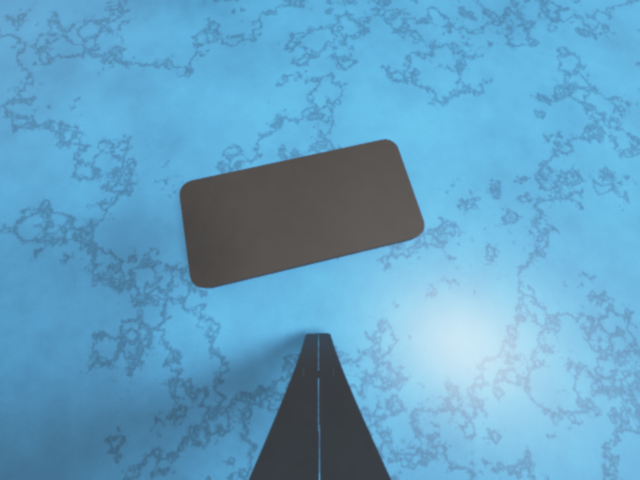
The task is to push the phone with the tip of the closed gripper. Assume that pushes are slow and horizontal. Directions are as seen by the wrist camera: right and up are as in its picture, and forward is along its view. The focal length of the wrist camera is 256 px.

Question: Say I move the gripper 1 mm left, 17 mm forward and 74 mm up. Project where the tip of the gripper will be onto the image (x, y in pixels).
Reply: (317, 209)

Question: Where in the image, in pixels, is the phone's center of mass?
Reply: (301, 210)

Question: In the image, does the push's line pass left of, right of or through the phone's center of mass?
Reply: Right of it

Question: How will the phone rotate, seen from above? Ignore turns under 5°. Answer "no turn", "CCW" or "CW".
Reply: CCW

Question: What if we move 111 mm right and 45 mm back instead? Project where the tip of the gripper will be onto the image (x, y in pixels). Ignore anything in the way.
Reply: (601, 378)
